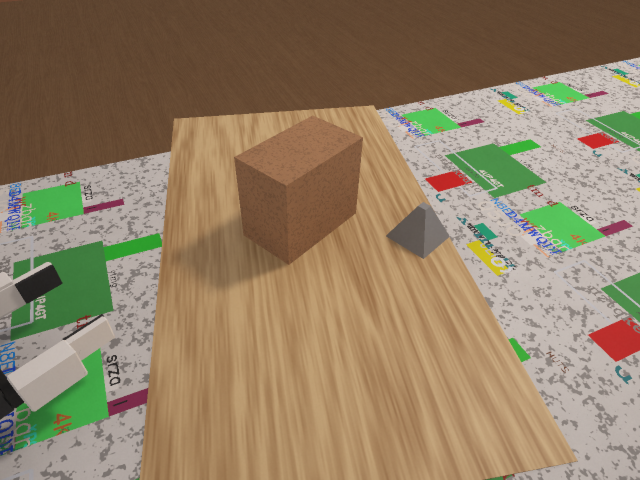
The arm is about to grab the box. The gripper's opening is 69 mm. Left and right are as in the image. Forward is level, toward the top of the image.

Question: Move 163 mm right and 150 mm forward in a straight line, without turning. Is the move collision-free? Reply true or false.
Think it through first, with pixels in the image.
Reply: Path of the gripper's tip: [81, 297] to [306, 182]
Height above the table: 44 mm to 44 mm
After 159 mm, a finger hits the box at [281, 217].
Answer: false
